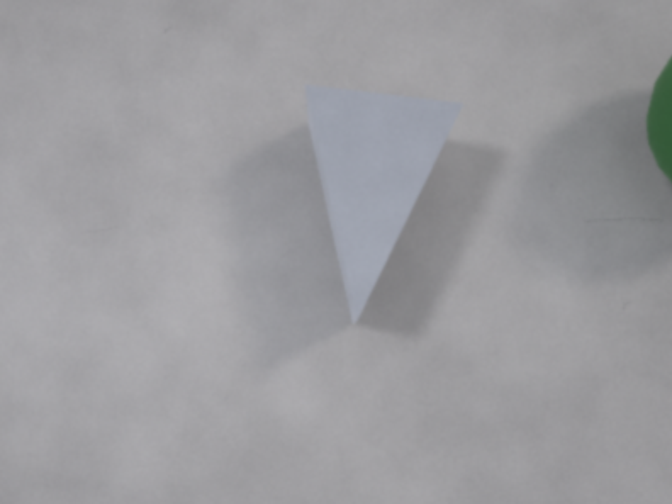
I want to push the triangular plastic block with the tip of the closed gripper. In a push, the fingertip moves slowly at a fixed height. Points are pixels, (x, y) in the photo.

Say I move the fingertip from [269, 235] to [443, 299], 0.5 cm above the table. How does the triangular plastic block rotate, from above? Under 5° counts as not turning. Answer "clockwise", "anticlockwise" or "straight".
anticlockwise
